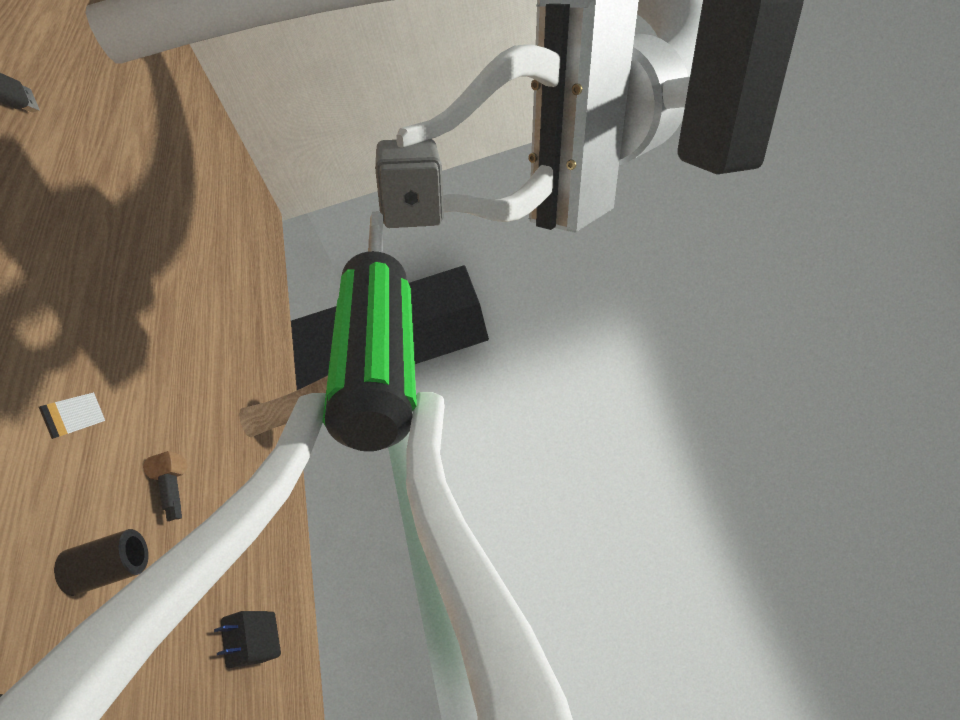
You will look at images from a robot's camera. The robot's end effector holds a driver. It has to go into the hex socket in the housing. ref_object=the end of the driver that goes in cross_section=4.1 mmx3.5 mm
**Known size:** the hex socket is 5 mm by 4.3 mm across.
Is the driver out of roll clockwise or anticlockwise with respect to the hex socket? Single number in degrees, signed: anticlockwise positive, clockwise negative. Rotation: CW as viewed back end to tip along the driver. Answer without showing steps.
-24
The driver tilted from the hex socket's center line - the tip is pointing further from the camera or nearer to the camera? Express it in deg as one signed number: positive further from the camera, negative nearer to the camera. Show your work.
If it were straight, the driver would be seen about 20° from end-on
It's seen about 25° from end-on
Its back end leans 25 - 20 = 5° further from the camera, so its tip points nearer to the camera
Final answer: -5
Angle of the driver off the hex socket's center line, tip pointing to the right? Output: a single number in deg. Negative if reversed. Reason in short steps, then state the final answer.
Tip at (376, 216)
50 mm back along its center line: (373, 305)
If it were straight, that would be at (373, 287)
The difference has a component of 1.3 px to the left
At about 4.14 px/mm, that's 1.3 / 4.14 = 0.3 mm
Its back end leans asin(0.3 / 50) = 0° that way
Final answer: 0
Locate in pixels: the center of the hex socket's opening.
(411, 198)
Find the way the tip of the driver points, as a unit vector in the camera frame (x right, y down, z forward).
[-0.12, -0.63, 0.77]
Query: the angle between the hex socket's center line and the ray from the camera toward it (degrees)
18 degrees
